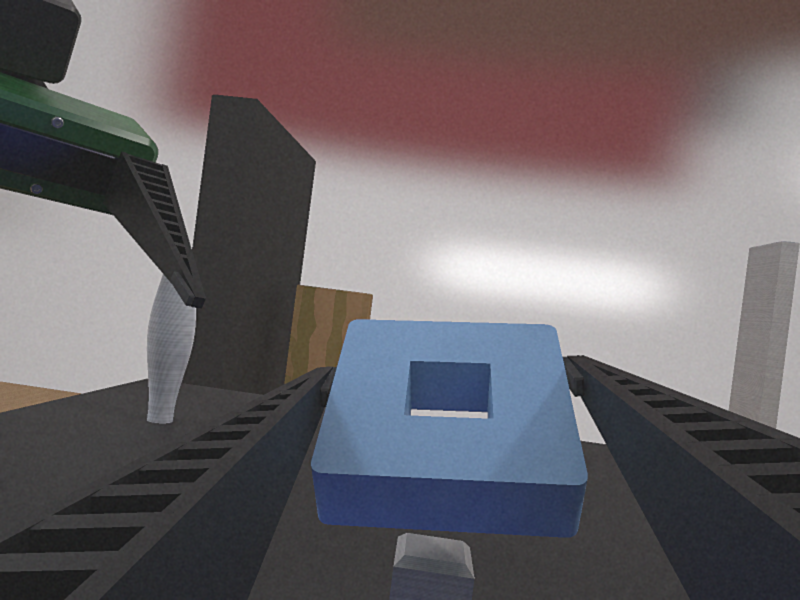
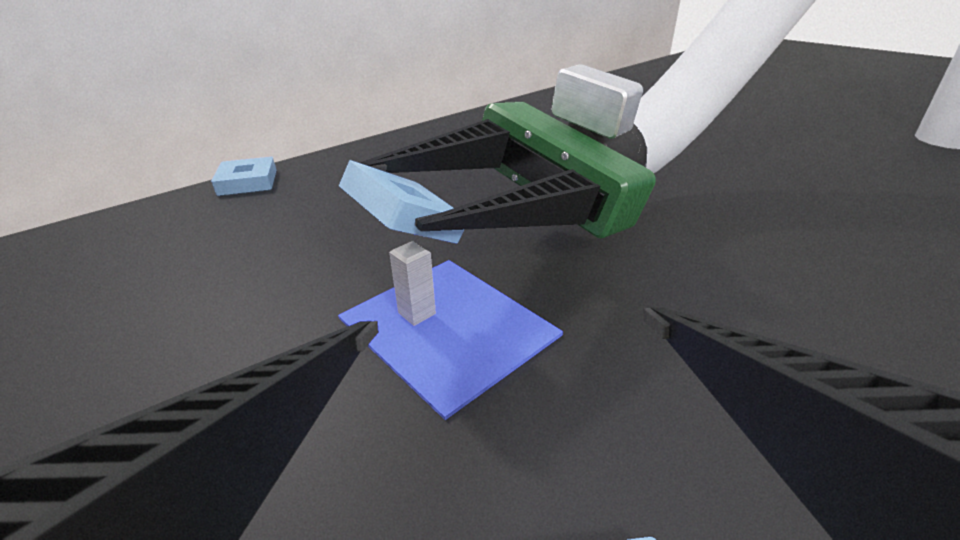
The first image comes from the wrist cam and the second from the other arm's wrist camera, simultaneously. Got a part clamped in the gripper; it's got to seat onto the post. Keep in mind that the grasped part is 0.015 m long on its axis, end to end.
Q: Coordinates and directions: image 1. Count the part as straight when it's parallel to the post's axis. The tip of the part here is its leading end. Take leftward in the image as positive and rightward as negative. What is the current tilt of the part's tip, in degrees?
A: -4°

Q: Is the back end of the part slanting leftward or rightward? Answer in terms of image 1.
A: It slants leftward.

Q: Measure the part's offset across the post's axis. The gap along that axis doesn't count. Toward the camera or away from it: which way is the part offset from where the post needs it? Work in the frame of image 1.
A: Away

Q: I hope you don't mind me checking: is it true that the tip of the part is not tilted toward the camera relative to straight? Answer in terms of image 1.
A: Yes

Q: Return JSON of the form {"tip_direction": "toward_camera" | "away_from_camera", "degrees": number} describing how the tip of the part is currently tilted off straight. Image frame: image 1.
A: {"tip_direction": "away_from_camera", "degrees": 33}

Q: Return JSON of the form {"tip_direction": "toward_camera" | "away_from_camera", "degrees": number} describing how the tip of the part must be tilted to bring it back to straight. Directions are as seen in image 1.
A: {"tip_direction": "toward_camera", "degrees": 33}
